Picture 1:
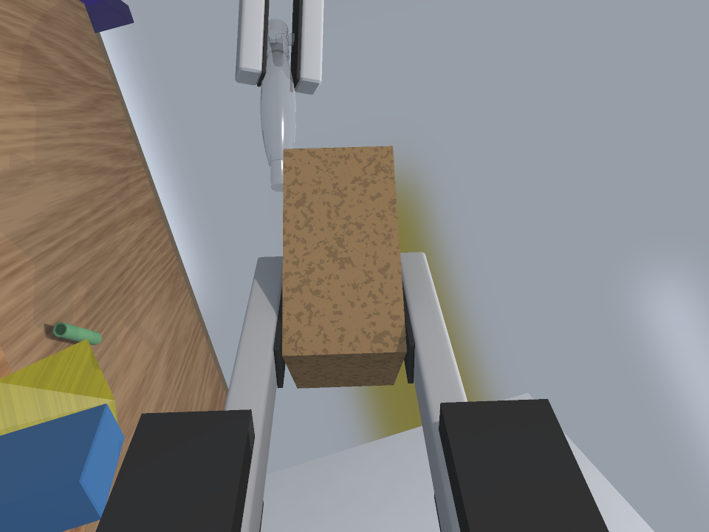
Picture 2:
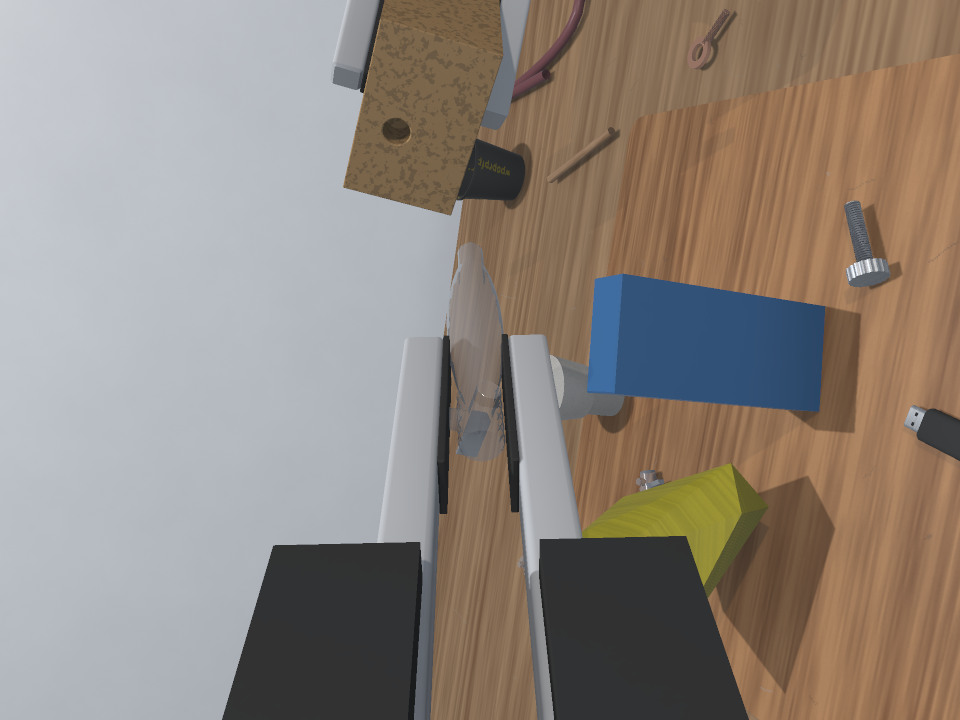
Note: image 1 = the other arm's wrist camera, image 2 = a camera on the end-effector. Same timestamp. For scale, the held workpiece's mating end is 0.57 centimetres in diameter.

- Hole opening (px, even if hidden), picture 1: (355, 191)
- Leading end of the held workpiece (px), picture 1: (280, 187)
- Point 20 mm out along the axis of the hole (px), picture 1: (352, 128)
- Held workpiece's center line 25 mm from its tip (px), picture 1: (278, 117)
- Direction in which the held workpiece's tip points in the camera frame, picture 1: [0.07, 0.94, -0.33]
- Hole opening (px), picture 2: (396, 132)
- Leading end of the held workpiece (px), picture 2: (470, 252)
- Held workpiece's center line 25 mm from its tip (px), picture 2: (474, 319)
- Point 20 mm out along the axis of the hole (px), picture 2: (389, 176)
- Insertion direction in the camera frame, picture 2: [-0.01, -0.66, 0.75]
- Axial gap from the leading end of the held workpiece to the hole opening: 12 mm
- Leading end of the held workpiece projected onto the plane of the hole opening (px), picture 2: (470, 225)
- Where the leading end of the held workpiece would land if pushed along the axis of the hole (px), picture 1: (280, 222)

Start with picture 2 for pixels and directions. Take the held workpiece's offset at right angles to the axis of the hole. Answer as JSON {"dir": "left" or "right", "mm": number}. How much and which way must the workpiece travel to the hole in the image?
{"dir": "left", "mm": 18}

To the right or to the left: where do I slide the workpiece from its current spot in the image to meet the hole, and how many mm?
To the left, 18 mm

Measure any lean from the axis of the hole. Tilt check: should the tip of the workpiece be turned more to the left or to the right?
right

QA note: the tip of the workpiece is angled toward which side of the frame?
Left

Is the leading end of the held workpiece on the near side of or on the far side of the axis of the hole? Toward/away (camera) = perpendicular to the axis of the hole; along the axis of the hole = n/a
Far side

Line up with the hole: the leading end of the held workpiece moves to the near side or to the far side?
Near side

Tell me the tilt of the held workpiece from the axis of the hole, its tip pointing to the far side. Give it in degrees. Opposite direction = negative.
1

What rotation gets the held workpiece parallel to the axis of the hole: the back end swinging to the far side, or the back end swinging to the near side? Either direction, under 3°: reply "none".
none
